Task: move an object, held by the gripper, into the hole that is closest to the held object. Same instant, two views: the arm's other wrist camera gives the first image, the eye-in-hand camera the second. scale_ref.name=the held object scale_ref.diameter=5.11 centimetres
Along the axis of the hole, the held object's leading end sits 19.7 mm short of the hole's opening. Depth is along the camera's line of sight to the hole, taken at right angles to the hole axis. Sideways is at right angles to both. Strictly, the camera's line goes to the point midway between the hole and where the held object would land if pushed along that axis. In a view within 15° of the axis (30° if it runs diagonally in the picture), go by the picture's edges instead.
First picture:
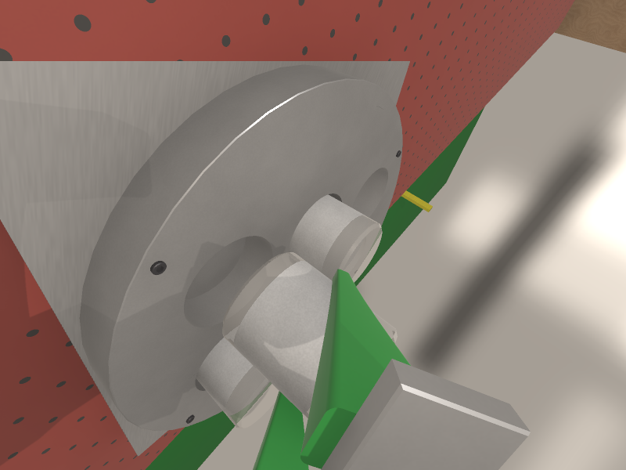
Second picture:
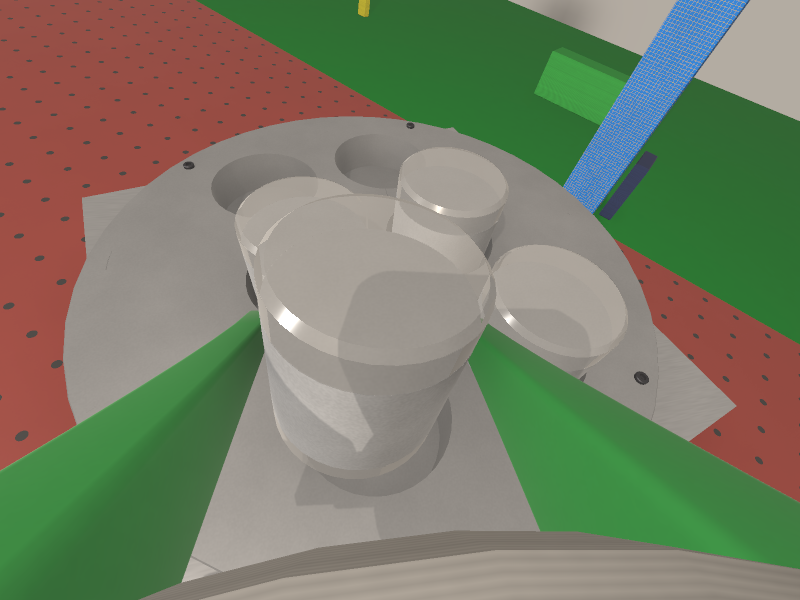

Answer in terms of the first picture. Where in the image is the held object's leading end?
(260, 292)
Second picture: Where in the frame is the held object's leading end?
(356, 398)
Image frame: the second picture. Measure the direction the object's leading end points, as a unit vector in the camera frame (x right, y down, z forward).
[-0.17, 0.68, 0.71]
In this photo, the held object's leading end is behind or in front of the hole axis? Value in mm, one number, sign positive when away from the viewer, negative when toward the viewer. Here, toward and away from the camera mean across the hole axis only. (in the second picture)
-3.6
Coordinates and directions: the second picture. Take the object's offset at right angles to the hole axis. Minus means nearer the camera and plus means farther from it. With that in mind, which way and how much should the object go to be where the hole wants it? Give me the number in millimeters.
+3.6 mm
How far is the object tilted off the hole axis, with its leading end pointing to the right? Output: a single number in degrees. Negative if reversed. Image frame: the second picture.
-3
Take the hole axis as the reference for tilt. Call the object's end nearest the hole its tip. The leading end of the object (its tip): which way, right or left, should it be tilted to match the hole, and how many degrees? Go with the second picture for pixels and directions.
Right, 3°
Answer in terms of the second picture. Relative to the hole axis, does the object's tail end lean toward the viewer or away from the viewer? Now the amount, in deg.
7 deg away
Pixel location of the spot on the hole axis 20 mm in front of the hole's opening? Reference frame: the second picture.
(380, 389)
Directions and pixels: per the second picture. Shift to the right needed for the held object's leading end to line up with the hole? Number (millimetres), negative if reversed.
7.6
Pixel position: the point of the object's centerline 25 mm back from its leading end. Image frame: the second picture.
(363, 354)
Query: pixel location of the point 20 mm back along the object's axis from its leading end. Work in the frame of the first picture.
(291, 318)
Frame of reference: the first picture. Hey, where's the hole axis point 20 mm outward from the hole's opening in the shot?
(258, 304)
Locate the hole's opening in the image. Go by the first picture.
(233, 282)
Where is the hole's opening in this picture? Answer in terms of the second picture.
(376, 410)
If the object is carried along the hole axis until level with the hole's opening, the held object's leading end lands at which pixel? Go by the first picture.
(234, 270)
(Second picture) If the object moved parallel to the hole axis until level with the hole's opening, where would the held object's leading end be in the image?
(355, 418)
